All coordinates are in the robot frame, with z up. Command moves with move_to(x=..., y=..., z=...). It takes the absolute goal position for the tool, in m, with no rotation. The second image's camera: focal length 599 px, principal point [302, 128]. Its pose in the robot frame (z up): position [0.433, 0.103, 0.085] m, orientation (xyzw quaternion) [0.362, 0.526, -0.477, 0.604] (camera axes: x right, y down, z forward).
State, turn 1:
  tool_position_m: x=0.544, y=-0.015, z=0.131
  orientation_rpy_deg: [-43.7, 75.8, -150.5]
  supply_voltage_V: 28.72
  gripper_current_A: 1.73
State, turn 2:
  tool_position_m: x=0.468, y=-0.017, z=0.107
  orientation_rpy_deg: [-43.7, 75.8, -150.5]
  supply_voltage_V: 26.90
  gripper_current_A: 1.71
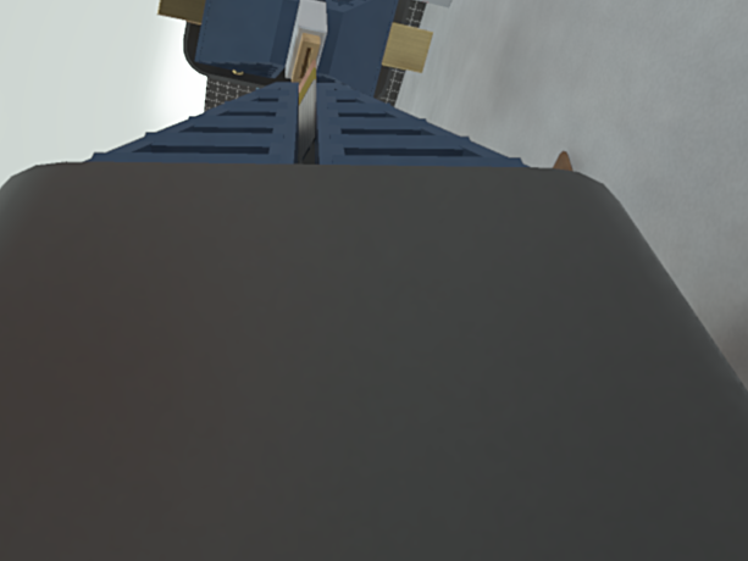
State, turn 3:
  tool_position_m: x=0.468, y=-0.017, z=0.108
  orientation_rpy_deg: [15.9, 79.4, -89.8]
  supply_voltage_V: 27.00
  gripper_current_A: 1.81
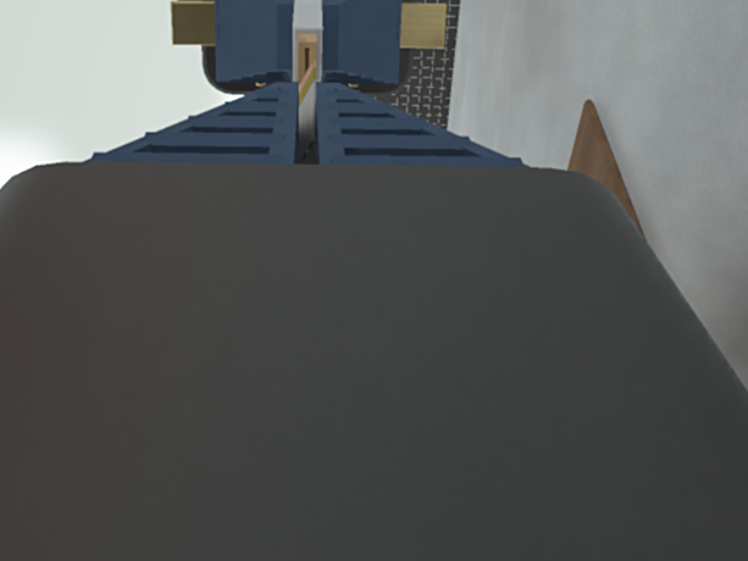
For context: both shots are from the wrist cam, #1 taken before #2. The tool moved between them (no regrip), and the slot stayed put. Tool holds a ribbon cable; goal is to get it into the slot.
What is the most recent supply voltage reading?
27.00 V
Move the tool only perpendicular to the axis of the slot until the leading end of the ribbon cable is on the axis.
move_to(x=0.470, y=-0.018, z=0.108)
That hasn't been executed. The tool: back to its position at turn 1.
move_to(x=0.544, y=-0.015, z=0.131)
